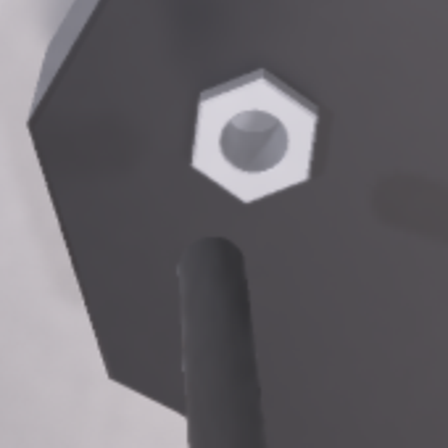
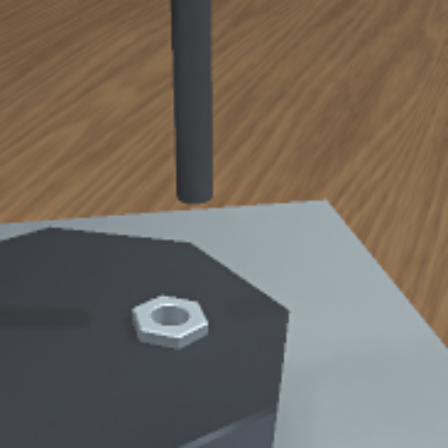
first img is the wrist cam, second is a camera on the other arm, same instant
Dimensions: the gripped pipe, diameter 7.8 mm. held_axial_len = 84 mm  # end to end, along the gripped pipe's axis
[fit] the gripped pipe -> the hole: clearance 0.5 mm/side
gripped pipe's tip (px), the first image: (211, 267)
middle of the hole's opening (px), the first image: (254, 142)
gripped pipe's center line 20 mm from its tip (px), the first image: (220, 370)
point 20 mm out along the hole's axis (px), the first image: (254, 221)
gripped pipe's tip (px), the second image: (194, 195)
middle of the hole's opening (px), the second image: (169, 314)
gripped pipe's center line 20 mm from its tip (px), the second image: (193, 105)
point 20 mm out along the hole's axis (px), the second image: (172, 236)
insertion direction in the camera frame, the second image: [-0.03, 0.82, 0.57]
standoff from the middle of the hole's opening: 28.4 mm
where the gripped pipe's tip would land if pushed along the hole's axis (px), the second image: (188, 309)
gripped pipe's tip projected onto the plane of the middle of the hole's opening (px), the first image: (216, 149)
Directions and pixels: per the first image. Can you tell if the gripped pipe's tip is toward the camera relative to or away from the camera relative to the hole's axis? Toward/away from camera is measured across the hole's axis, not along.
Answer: away
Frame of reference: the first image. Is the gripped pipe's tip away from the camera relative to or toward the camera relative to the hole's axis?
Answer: away
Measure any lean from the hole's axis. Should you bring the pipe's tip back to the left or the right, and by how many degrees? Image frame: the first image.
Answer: The right, 4°
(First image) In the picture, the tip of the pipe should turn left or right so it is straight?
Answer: right
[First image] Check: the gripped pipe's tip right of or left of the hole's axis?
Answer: left
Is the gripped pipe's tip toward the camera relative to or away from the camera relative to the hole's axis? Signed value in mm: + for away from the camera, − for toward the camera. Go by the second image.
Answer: 2.8
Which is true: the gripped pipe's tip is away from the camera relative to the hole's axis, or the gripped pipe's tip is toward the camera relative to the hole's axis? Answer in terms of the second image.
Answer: away
